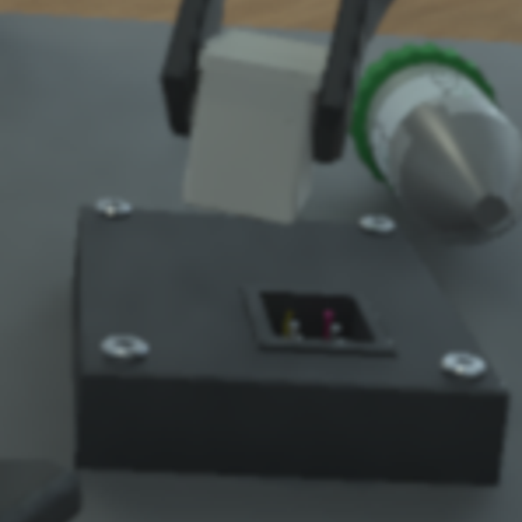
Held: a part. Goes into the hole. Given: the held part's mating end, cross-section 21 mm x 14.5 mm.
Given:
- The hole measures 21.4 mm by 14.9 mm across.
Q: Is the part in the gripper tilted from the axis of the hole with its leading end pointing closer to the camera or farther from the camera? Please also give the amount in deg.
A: 0.4 degrees closer
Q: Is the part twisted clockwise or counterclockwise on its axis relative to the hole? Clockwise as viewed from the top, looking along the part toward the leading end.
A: clockwise
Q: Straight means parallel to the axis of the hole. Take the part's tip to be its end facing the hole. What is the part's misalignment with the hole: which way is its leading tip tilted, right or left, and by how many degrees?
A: Left, 3.6 degrees
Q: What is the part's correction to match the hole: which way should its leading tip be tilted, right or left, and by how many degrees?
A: Right, 3.6 degrees
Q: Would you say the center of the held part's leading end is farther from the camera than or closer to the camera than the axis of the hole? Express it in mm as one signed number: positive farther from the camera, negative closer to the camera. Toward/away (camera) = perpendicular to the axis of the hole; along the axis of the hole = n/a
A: -21.9
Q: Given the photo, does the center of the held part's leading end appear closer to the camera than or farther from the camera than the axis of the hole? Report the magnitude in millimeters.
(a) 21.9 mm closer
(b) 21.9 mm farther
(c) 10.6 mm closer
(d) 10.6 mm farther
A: a
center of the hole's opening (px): (315, 315)
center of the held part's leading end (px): (248, 196)
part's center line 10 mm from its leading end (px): (261, 122)
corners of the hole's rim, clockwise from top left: (257, 289), (354, 295), (378, 343), (273, 338)
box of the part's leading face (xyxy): [179, 169, 312, 226]
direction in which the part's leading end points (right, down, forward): [-0.17, 0.98, 0.12]
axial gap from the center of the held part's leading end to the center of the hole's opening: 22.4 mm
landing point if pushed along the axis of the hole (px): (231, 359)
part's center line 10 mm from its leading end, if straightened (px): (256, 122)
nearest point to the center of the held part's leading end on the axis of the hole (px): (332, 166)
